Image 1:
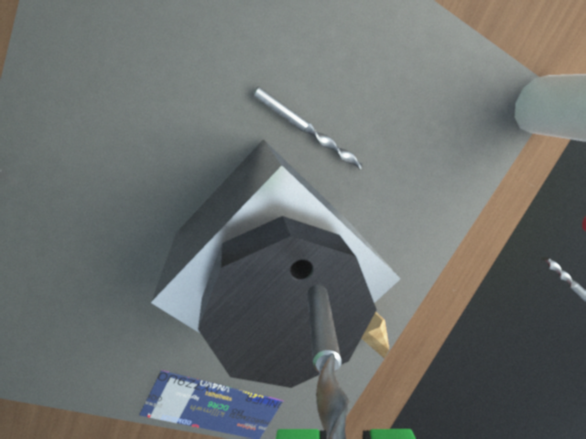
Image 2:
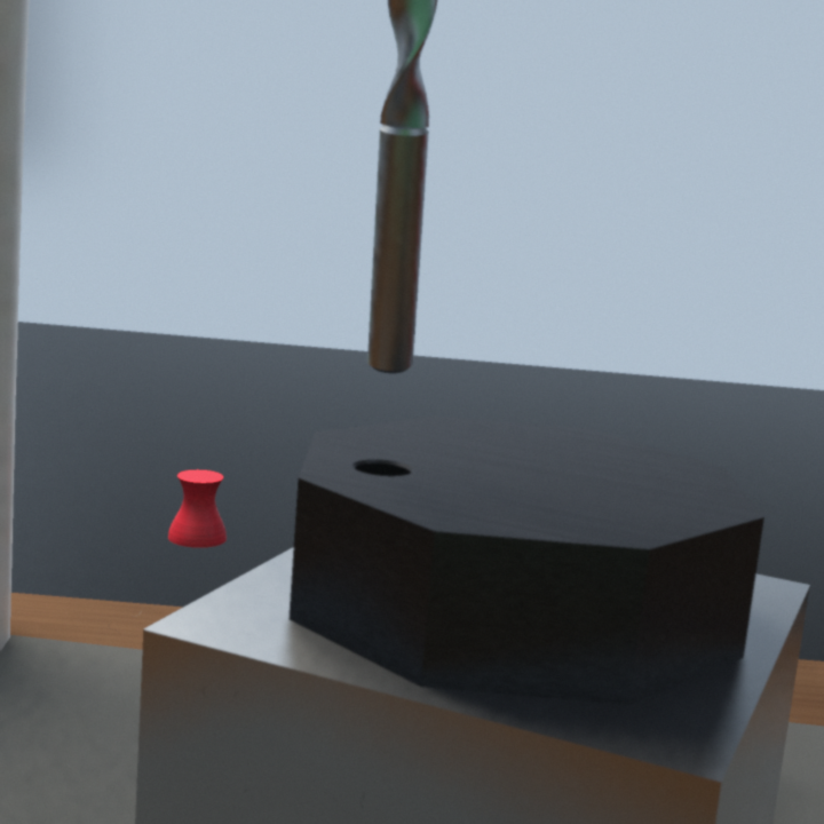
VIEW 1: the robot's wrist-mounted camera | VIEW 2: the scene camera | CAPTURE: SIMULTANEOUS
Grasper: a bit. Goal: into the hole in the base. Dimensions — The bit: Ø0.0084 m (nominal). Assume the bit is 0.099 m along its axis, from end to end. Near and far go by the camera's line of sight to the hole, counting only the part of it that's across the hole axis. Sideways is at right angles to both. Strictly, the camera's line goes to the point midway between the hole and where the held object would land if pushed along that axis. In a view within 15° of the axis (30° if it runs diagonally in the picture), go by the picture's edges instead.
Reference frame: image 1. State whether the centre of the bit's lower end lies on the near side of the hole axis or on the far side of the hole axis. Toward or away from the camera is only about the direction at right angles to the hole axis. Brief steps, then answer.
Image 1: leading end at [317, 292], hole at [301, 270]
Image 2: leading end at [389, 366], hole at [383, 467]
Let g be the gap along the axis, d the offset away from image 1's camera, and s the offset to the right in image 1
s ≈ 2.5 mm
In image 1 it looks 11.2 mm out along the axis: 0.52 g + 0.85 d - 0.01 s = 11.2
In image 2 it looks 18.6 mm out along the axis: 0.97 g + 0.18 d + 0.19 s = 18.6
Solving: g = 18.3 mm, d = 2.0 mm
=> far side
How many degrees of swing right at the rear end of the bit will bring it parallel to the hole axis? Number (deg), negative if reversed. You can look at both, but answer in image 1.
8
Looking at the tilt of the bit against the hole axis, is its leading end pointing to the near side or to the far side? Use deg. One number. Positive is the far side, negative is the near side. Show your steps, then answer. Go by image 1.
Leading end at [317, 292]
50 mm back along its center line: [329, 377]
If it were straight, that would be at [358, 387]
The difference has a component of 18.3 px to the near side
At about 2.56 px/mm, that's 18.3 / 2.56 = 7.1 mm
Its rear end leans asin(7.1 / 50) = 8° that way, so its leading end points to the far side
=> 8
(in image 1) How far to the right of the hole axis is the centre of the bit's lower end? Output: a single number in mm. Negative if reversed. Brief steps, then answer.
Leading end at [317, 292], hole at [301, 270]
Gap along the axis ≈ 18.4 mm
Pushed straight in, it lands at [307, 271]
Its miss has a component of 5.4 px right
Scale that way ≈ 2.14 px/mm
Offset = 5.4 / 2.14 = 2.5 mm
=> 2.5
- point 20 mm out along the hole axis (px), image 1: [311, 293]
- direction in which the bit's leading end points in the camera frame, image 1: [0.00, -0.27, 0.96]
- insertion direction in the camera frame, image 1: [-0.17, -0.35, 0.92]
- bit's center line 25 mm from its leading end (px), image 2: [397, 235]
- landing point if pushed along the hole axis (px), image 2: [382, 463]
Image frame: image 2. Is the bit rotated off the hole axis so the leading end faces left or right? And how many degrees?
1° right
